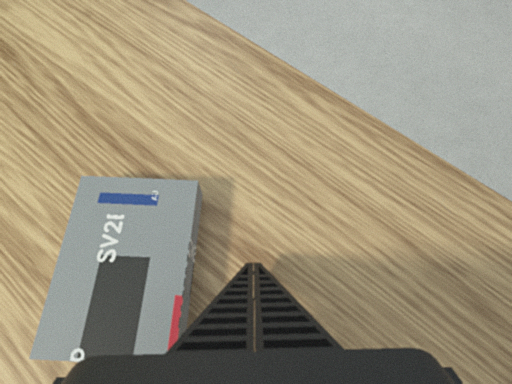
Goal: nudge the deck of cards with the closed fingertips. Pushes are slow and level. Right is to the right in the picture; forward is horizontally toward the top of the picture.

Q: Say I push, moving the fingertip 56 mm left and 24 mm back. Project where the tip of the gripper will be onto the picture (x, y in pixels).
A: (127, 325)

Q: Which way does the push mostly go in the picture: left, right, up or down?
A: left

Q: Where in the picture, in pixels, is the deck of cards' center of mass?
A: (128, 264)

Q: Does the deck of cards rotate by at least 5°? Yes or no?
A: Yes

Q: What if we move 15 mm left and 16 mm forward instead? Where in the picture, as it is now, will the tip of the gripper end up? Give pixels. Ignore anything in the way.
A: (223, 238)

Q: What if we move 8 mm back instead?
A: (253, 288)

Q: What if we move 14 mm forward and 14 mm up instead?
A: (253, 234)
